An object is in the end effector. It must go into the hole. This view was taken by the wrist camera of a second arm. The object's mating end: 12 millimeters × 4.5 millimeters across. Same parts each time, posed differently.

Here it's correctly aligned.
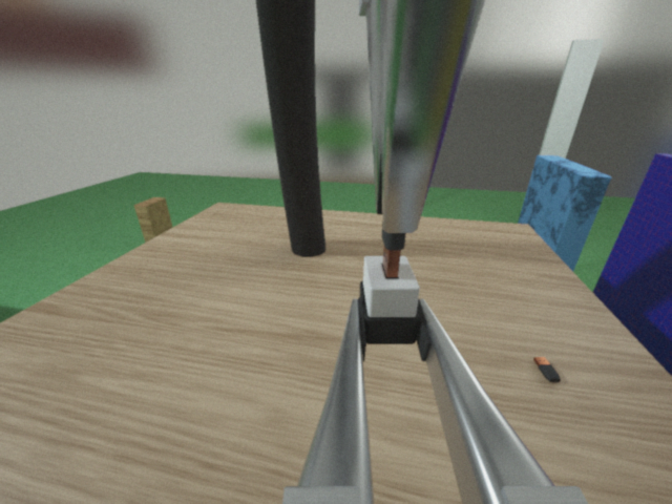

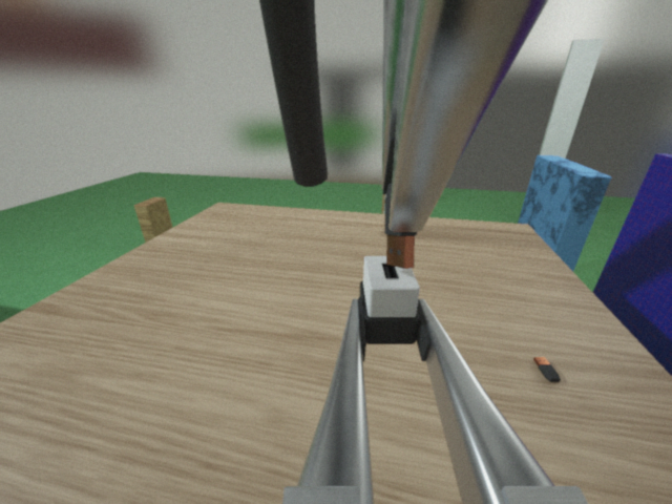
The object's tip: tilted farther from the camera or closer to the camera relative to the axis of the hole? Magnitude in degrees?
closer, 20°
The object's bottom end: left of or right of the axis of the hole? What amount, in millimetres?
right, 3.6 mm
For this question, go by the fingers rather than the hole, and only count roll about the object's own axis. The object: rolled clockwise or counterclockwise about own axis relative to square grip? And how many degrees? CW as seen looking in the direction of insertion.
counterclockwise, 23°
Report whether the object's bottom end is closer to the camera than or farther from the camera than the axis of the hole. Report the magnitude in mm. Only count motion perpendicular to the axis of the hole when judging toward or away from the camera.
closer, 3.8 mm
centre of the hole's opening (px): (389, 270)

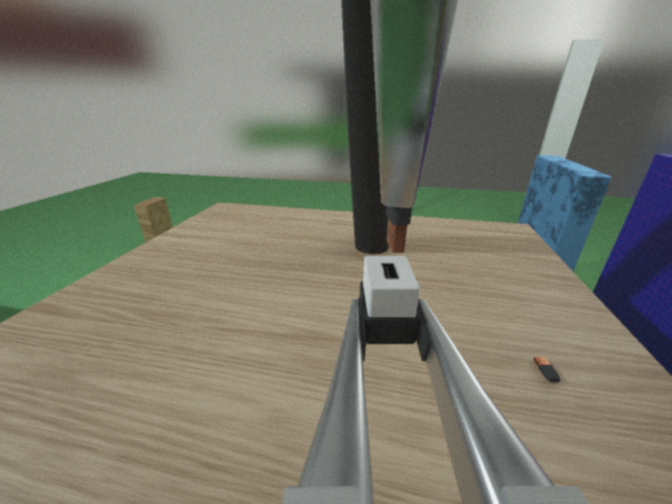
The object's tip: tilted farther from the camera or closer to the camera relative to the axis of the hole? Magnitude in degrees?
0°
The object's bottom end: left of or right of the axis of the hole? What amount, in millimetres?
right, 1.2 mm
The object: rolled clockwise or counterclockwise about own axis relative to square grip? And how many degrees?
counterclockwise, 20°
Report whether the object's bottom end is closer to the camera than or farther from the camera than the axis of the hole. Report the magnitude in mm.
farther, 8.3 mm
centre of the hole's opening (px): (389, 270)

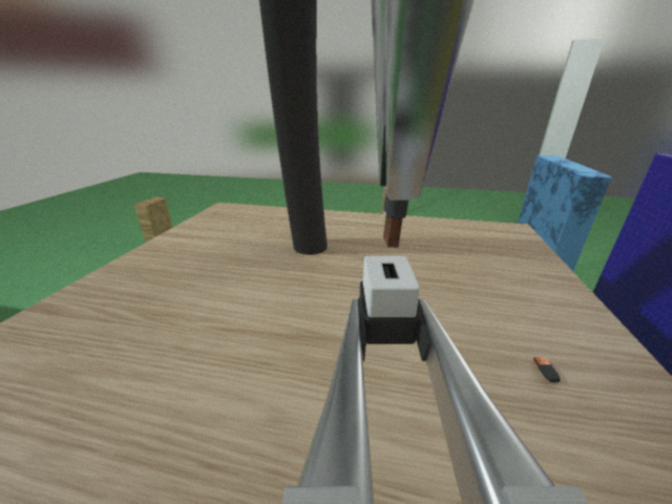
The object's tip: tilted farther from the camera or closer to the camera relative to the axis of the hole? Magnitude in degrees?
closer, 6°
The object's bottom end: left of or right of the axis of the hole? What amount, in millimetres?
left, 0.8 mm
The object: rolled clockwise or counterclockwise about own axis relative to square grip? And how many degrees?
0°
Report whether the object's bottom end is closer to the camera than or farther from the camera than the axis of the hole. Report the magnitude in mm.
farther, 7.1 mm
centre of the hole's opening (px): (389, 270)

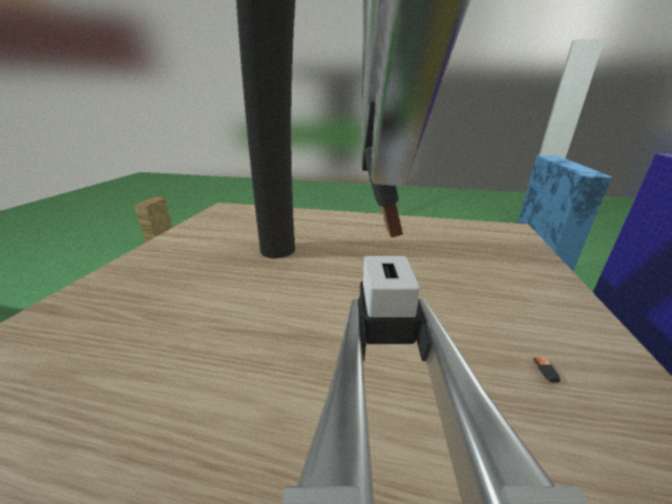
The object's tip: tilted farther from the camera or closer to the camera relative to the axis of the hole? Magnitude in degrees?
closer, 3°
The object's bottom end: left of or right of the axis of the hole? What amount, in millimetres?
right, 0.4 mm
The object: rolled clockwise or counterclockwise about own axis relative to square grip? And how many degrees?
clockwise, 2°
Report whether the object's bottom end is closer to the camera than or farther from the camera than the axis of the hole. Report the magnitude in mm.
closer, 1.8 mm
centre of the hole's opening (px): (389, 270)

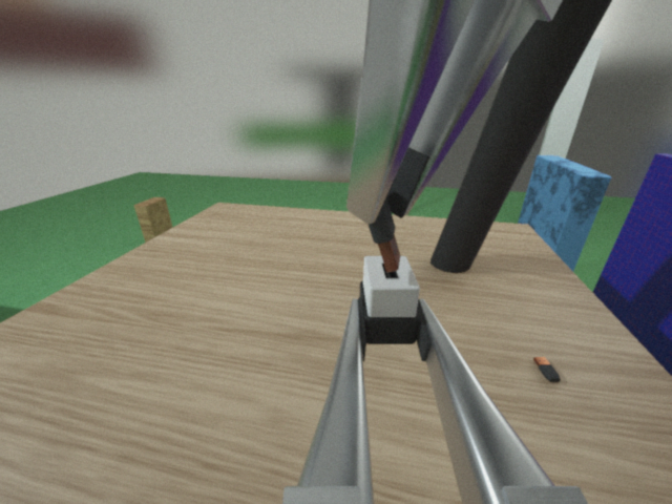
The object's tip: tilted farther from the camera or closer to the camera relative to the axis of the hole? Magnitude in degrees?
closer, 1°
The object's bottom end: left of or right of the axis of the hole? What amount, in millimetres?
right, 1.4 mm
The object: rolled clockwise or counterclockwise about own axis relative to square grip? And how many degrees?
counterclockwise, 25°
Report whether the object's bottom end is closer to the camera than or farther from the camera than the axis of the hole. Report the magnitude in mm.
closer, 4.4 mm
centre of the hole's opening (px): (389, 270)

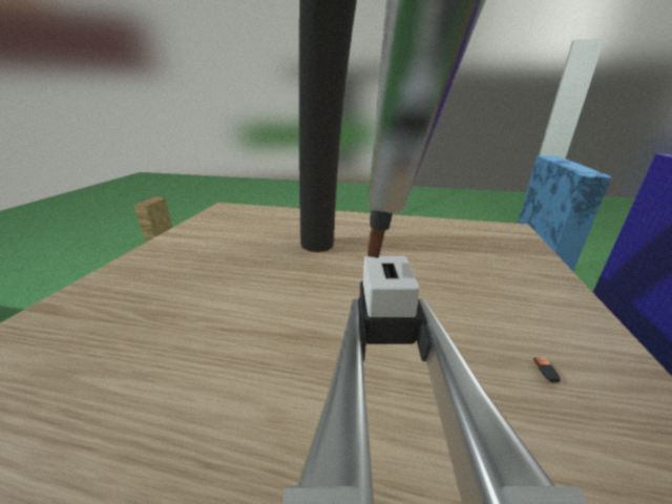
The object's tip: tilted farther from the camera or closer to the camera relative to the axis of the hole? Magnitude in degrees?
farther, 2°
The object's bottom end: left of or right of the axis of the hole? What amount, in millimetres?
left, 7.1 mm
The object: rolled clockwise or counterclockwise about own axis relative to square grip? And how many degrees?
0°
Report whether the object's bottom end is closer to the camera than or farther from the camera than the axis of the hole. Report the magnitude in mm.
farther, 0.8 mm
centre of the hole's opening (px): (389, 270)

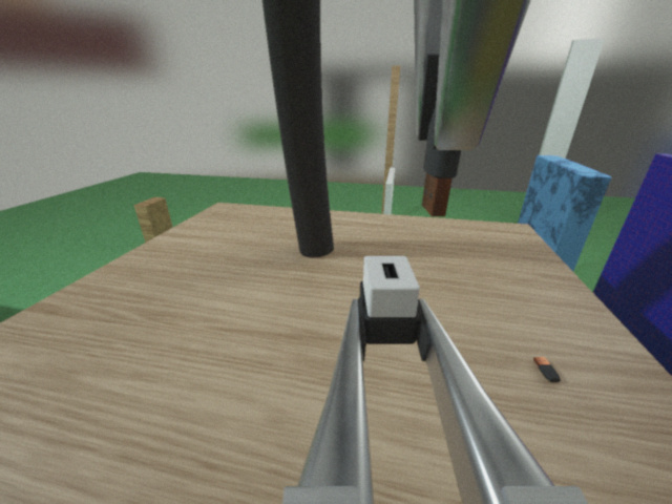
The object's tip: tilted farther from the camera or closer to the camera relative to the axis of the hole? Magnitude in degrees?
closer, 2°
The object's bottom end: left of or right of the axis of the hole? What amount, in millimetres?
right, 12.4 mm
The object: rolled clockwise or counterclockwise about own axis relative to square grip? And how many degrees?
0°
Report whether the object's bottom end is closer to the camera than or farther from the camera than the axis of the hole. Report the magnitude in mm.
closer, 8.7 mm
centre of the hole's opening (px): (389, 270)
